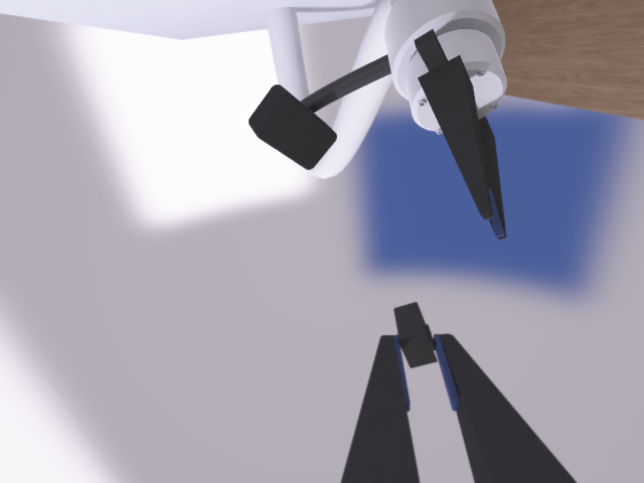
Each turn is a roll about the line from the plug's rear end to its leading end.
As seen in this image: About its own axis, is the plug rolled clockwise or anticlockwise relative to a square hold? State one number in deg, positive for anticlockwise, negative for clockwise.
19.3
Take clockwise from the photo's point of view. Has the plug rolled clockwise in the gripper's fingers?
No
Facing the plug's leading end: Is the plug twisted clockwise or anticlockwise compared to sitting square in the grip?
Clockwise
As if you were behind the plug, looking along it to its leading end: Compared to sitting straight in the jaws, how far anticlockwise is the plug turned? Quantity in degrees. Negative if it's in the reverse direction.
19.3
